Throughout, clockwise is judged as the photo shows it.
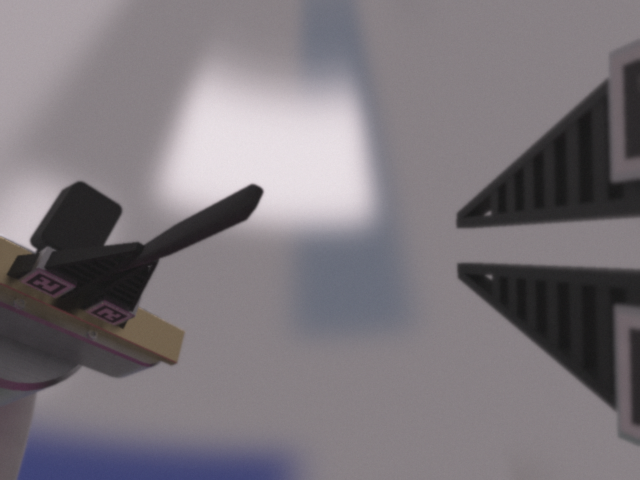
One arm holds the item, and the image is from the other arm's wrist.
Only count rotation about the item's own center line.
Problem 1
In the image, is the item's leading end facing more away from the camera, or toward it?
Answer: Toward
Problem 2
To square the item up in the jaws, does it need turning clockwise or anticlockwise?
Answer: Anticlockwise
